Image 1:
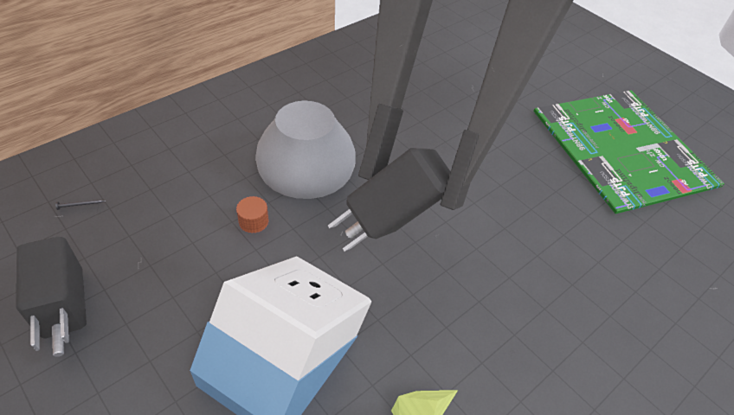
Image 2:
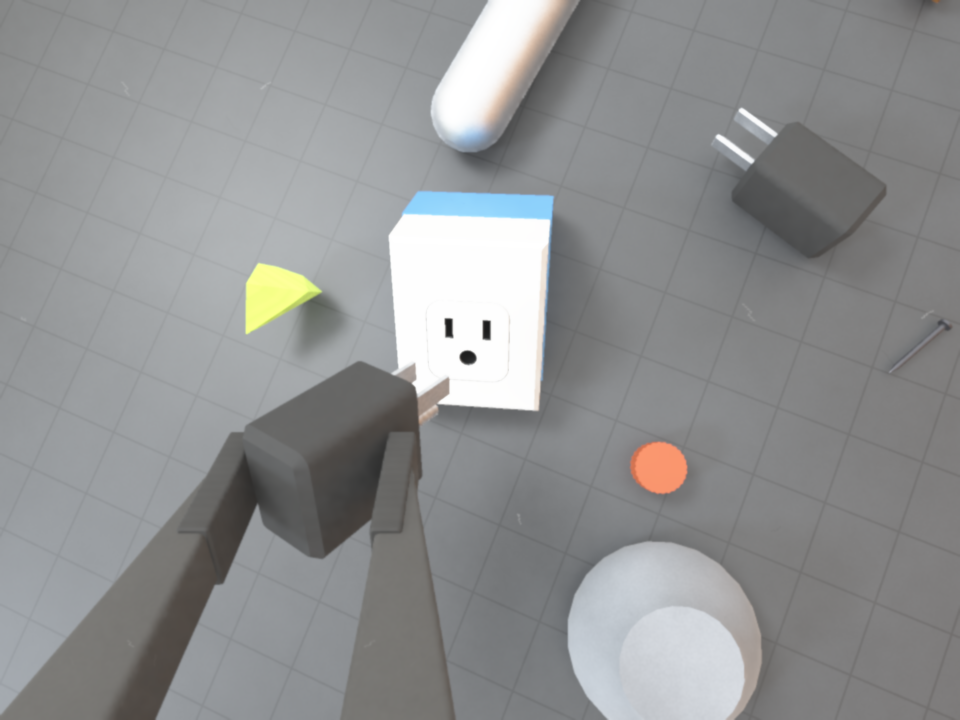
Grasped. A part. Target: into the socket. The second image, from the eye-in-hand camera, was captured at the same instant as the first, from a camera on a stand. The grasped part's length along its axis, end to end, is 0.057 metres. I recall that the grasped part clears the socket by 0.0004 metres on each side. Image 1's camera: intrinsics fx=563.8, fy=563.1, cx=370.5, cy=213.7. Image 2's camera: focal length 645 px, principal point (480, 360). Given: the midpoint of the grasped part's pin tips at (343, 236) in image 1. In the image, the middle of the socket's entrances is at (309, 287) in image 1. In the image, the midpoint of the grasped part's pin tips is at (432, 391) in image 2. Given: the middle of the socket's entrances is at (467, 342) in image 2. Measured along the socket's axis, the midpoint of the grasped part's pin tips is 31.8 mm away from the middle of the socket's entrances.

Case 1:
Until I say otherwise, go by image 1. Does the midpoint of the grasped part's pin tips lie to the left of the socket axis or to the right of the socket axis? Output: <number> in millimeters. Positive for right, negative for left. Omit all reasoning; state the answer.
5.6

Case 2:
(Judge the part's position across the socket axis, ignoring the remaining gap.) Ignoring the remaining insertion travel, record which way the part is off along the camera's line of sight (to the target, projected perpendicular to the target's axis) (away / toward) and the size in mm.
Toward, 2.7 mm

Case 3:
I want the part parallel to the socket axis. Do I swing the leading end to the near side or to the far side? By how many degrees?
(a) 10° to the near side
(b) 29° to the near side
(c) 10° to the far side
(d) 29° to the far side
a

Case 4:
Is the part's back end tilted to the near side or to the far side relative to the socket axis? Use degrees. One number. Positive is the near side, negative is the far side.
10

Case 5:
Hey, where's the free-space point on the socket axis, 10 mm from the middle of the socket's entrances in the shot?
(316, 269)

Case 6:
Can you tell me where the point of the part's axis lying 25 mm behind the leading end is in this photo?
(383, 206)

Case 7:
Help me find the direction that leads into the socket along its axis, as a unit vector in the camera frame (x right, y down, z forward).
[-0.38, 0.89, 0.26]

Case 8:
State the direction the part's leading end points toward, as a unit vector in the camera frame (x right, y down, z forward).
[-0.75, 0.55, 0.36]

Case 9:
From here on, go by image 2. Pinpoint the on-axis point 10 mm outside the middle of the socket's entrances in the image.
(463, 357)

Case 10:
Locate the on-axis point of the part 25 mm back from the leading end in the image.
(372, 432)

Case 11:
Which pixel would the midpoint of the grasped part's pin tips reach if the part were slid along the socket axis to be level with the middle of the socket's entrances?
(449, 340)

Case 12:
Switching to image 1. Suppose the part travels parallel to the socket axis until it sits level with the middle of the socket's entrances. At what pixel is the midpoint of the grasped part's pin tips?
(319, 293)
